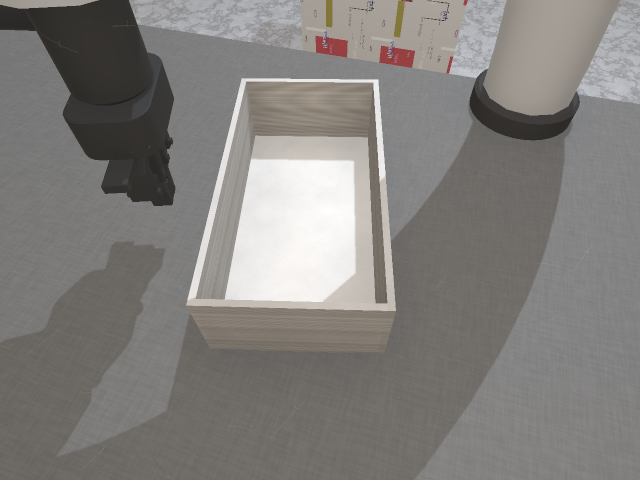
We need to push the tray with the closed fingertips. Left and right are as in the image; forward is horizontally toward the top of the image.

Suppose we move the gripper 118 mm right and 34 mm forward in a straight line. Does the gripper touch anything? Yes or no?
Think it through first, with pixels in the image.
Path of the gripper's tip: (164, 196) to (341, 159)
Height above the table: 38 mm to 38 mm
After 33 mm, a finger hits the tray at (217, 180).
Answer: Yes
